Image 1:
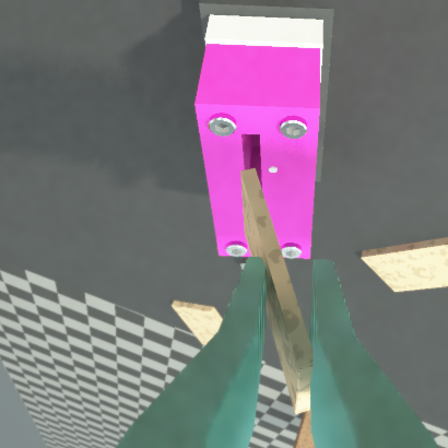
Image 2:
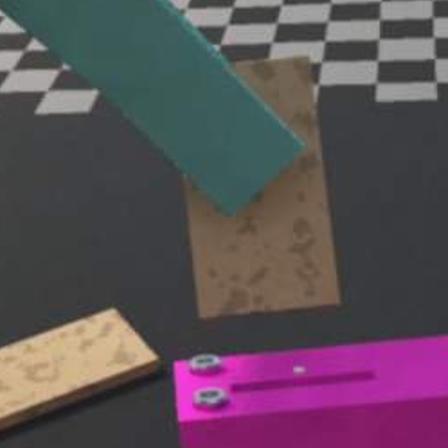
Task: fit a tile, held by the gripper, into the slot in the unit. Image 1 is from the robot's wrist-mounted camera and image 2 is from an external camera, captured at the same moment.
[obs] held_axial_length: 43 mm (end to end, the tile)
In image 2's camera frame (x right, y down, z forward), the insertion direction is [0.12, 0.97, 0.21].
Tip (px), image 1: (249, 202)
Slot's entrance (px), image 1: (252, 168)
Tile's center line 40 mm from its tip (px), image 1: (300, 376)
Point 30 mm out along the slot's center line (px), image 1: (241, 281)
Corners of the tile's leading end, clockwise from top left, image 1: (240, 170), (254, 167), (257, 229), (244, 232)
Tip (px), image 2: (269, 311)
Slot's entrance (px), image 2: (302, 382)
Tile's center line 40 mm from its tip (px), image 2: (241, 79)
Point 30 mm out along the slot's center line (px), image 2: (287, 212)
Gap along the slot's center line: 13 mm
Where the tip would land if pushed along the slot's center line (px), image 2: (275, 383)
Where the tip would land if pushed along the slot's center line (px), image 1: (254, 156)
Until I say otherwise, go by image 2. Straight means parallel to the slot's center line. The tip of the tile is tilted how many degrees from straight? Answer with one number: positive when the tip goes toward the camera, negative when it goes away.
+18°
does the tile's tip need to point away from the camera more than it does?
yes
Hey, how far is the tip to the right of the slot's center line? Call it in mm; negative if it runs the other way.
-4
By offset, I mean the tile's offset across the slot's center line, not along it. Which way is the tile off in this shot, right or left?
It's off to the left.
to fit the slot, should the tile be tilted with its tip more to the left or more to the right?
left
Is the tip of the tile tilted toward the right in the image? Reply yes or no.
yes
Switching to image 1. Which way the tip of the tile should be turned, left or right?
It should be turned to the right.
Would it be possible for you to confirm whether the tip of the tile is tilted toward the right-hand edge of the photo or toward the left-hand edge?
It is tilted toward the left-hand edge.
